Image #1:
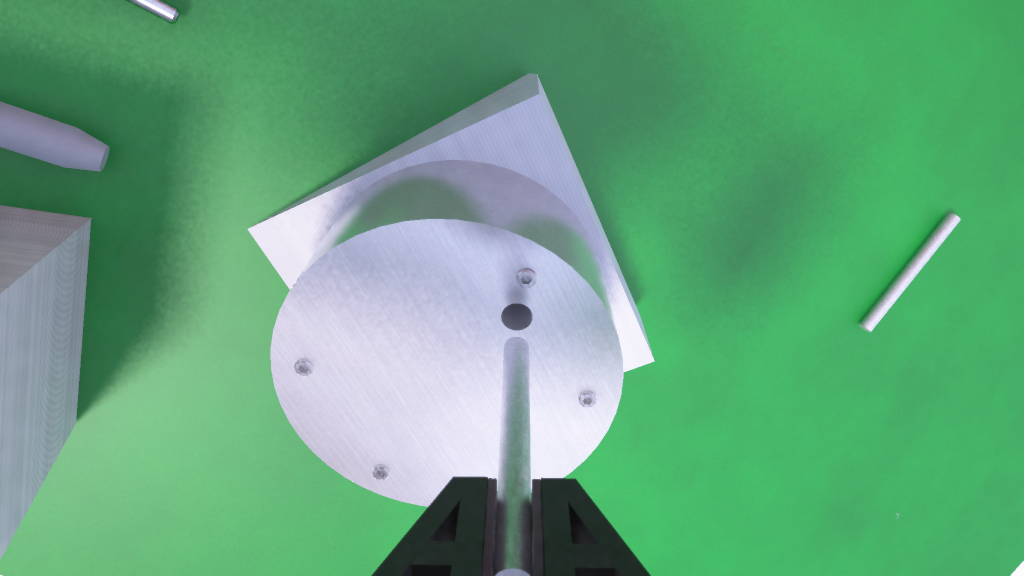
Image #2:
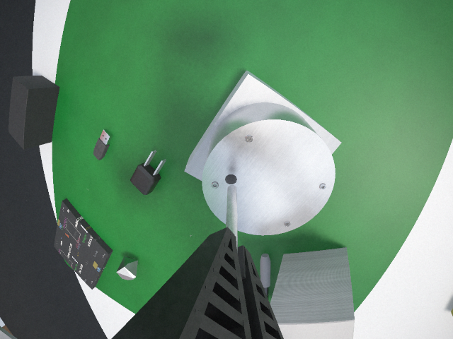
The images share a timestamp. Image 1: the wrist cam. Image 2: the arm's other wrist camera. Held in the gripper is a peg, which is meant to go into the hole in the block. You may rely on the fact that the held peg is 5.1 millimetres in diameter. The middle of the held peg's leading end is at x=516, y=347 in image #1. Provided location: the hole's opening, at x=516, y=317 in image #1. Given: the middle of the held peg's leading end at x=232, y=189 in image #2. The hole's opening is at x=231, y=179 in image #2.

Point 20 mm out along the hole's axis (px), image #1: x=516, y=371
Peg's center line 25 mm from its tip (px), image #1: x=515, y=429
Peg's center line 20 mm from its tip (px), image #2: x=231, y=212
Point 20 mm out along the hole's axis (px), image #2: x=230, y=199
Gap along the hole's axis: 11 mm
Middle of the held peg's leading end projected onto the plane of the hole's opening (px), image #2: x=232, y=178
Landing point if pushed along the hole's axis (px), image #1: x=516, y=320

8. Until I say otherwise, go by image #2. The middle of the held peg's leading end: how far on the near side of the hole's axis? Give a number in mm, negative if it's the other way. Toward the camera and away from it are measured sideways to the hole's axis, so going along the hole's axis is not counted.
0

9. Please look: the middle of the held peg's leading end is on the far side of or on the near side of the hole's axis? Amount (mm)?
0 mm

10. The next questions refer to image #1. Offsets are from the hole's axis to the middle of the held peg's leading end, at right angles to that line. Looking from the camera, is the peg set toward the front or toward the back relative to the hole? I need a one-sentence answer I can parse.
It is set toward the back.

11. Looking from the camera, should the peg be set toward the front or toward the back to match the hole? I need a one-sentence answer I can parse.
It should be set toward the front.
